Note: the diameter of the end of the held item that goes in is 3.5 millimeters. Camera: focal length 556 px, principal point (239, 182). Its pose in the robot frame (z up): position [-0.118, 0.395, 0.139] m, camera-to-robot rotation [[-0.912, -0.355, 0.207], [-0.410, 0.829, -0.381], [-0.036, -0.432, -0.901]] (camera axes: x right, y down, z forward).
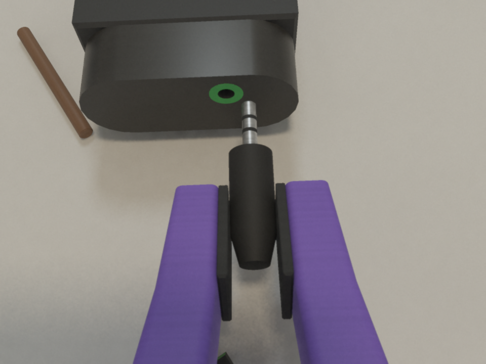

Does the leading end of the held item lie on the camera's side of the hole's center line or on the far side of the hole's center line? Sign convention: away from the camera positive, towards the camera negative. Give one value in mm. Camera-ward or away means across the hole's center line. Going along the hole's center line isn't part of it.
-2.1

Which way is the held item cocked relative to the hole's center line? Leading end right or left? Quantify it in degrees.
0°

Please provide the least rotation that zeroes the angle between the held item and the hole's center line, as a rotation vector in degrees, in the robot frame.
[0, 0, 0]

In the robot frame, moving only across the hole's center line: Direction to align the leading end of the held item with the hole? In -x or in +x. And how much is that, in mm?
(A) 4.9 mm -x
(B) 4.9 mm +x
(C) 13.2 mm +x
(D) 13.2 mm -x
B

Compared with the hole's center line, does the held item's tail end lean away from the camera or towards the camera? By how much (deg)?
0°

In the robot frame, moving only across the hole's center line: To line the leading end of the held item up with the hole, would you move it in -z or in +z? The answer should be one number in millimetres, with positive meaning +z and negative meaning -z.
-2.0

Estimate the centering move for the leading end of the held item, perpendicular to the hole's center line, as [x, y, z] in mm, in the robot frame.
[4.9, 2.4, -2.0]

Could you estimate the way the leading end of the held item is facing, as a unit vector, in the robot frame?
[0.43, -0.90, 0.00]

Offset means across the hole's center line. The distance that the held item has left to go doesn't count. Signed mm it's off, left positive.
-5.4 mm
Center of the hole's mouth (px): (226, 93)
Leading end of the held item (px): (248, 103)
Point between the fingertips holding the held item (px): (252, 207)
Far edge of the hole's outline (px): (226, 98)
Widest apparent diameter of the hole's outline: 17 px
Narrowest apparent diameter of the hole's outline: 10 px
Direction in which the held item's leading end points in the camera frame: [-0.03, -0.90, 0.43]
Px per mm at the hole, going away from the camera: 2.3
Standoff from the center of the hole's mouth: 4.5 mm
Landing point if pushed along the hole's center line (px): (247, 88)
